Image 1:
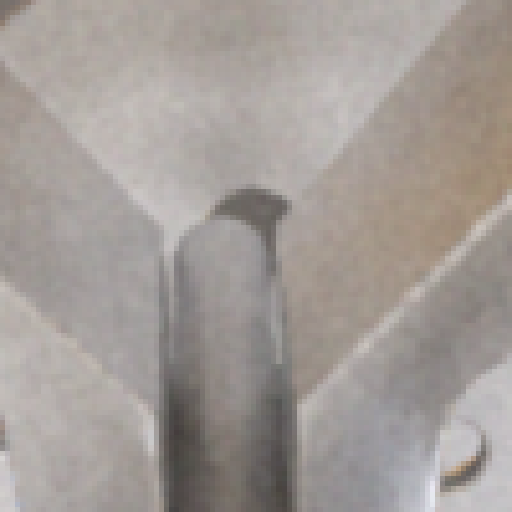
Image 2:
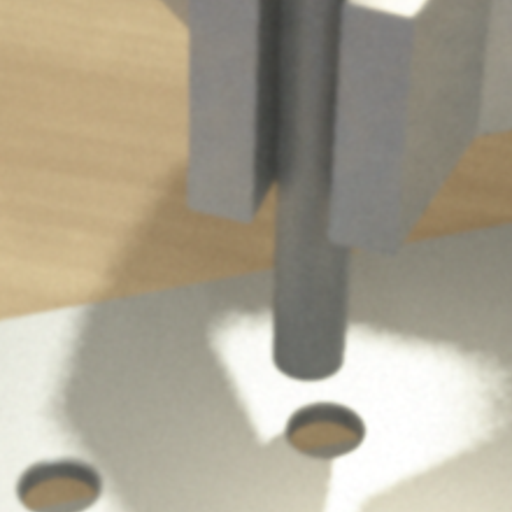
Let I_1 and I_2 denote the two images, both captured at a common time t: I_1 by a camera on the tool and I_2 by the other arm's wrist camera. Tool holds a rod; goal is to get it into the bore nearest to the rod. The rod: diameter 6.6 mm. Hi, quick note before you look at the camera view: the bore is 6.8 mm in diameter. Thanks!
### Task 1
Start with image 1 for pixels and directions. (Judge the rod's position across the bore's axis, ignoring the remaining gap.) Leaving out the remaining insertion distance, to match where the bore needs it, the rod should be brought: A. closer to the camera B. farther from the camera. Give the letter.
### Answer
B
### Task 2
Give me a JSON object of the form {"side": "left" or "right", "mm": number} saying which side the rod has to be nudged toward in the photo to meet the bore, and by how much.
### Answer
{"side": "right", "mm": 2}
